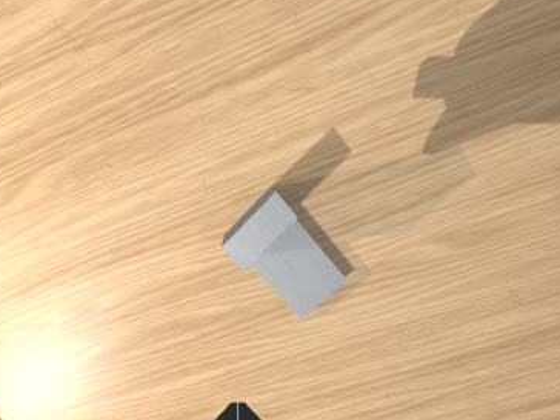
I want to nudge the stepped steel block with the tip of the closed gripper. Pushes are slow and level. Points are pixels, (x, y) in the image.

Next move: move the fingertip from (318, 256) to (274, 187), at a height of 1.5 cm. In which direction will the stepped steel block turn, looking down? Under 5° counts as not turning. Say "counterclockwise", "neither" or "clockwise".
counterclockwise
